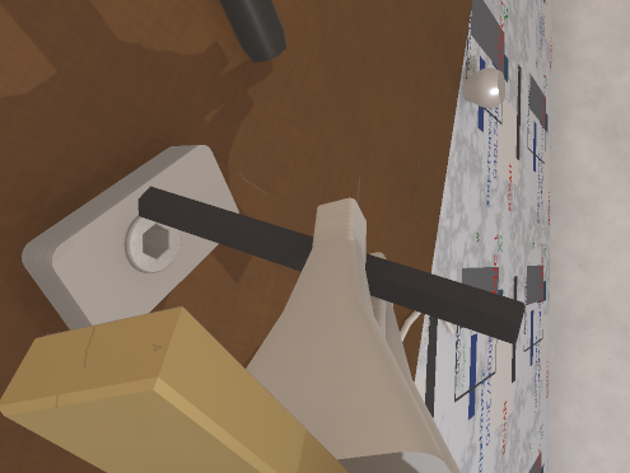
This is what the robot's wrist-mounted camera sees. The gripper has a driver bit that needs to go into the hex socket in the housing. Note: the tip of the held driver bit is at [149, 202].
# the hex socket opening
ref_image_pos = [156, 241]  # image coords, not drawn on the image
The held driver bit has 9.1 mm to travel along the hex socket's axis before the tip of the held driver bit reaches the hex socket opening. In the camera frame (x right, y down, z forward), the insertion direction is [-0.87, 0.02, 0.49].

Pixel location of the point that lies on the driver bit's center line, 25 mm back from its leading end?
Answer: [241, 232]
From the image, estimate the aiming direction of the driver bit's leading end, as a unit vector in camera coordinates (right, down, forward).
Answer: [-0.91, -0.23, 0.35]
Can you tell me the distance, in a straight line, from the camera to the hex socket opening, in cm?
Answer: 13.6 cm
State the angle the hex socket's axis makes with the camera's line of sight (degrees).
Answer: 39
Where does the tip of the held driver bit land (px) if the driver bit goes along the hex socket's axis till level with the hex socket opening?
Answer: [123, 201]
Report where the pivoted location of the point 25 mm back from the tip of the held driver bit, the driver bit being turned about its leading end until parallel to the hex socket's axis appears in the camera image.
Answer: [232, 204]
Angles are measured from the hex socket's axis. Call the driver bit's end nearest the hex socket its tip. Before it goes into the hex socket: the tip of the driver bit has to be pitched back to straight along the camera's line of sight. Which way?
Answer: Away from the lens
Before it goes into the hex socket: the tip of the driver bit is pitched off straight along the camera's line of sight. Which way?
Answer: Toward the lens
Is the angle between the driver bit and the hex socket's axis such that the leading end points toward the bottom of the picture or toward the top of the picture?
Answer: Up
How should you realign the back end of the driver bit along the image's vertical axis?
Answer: Tilt it up
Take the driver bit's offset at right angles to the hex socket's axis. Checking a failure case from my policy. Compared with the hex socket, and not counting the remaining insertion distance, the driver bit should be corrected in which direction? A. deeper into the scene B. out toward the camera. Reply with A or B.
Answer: A
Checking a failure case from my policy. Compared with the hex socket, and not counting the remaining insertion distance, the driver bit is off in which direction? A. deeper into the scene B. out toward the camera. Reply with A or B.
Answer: B
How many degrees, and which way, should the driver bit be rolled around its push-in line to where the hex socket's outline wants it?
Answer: 13° clockwise.
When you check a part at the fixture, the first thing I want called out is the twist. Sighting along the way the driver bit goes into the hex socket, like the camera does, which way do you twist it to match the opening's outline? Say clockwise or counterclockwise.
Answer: clockwise
